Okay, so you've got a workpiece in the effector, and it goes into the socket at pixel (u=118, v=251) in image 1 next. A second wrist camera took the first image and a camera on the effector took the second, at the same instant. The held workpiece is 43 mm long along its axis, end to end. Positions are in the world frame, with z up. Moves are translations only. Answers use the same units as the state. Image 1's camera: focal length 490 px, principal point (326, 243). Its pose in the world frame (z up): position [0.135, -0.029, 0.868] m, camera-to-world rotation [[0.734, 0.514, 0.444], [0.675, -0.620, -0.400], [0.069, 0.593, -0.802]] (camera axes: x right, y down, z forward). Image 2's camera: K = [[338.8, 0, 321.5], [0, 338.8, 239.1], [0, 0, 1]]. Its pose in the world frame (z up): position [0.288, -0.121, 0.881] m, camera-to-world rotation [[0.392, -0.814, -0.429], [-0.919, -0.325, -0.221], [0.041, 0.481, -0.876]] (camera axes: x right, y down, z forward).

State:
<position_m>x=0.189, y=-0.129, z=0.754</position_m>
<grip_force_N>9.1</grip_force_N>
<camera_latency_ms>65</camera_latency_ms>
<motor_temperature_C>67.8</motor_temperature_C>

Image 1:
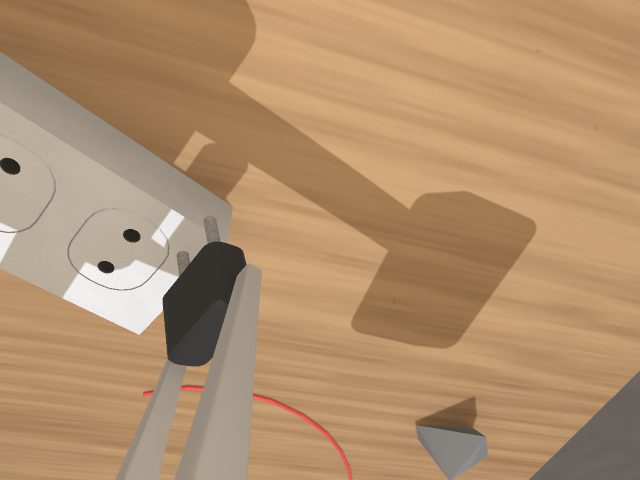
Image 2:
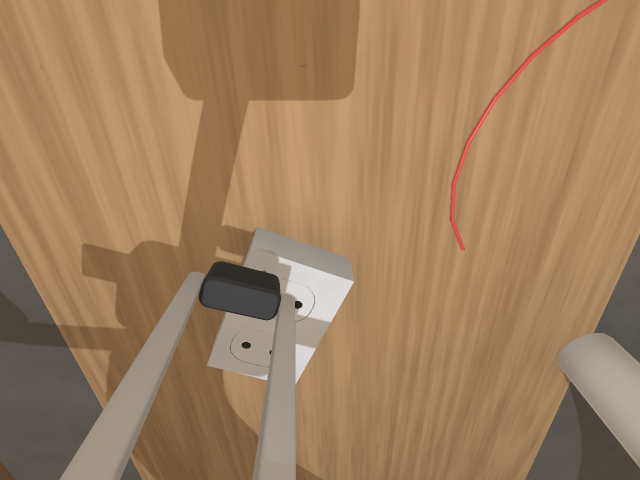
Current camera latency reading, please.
65 ms
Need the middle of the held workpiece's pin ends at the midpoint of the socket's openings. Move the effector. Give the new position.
x=0.172, y=-0.156, z=0.750
